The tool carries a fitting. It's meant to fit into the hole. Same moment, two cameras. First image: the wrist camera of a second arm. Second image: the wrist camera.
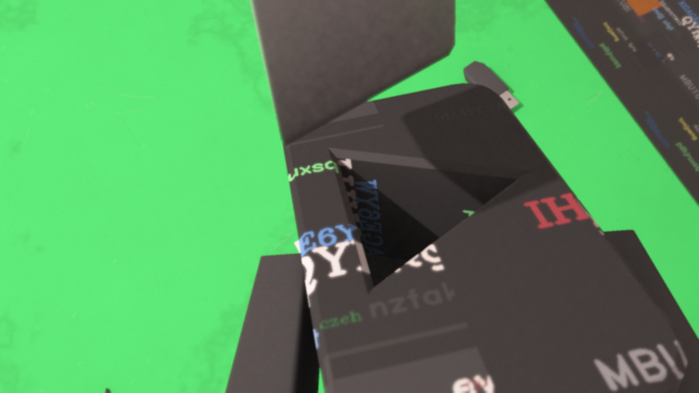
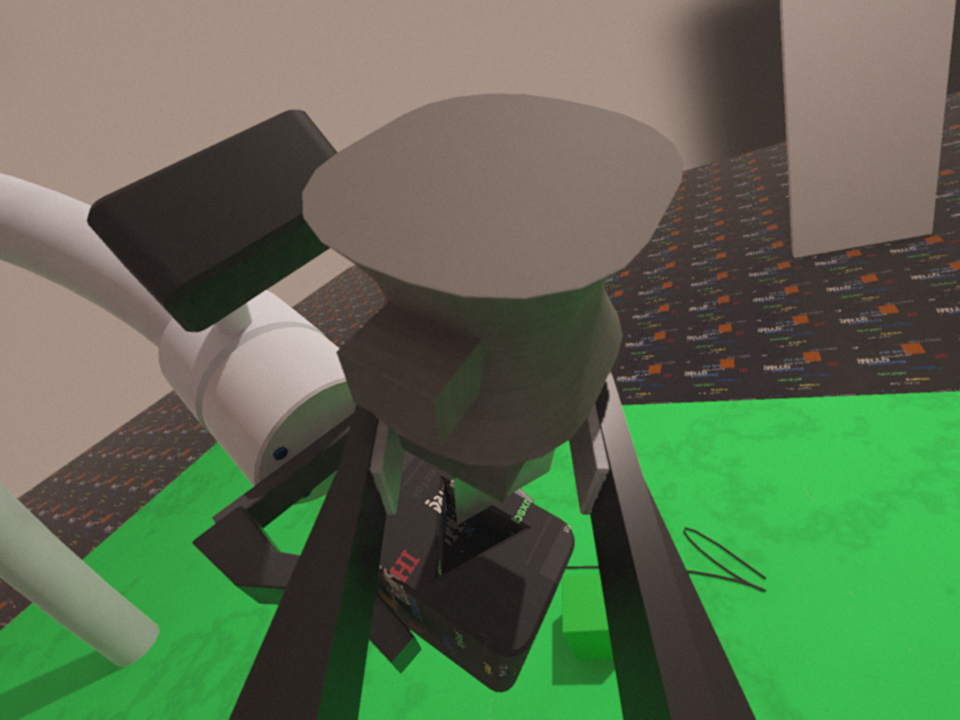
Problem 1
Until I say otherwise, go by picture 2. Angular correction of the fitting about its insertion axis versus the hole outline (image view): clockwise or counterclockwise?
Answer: clockwise
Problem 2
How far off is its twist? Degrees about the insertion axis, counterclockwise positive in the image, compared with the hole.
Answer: +2
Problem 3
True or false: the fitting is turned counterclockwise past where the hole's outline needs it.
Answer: True
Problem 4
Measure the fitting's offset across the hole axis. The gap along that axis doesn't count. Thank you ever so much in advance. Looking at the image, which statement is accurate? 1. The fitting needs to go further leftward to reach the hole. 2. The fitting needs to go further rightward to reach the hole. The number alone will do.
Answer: 1
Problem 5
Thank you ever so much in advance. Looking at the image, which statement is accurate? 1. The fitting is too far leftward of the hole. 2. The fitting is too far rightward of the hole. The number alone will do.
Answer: 2
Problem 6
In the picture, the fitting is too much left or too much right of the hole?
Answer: Too much right
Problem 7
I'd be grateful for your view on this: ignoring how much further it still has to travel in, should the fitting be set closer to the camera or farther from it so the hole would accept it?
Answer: closer
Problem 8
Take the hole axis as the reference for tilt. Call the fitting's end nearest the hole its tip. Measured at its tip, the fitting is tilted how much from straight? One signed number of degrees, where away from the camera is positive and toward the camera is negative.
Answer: +2°
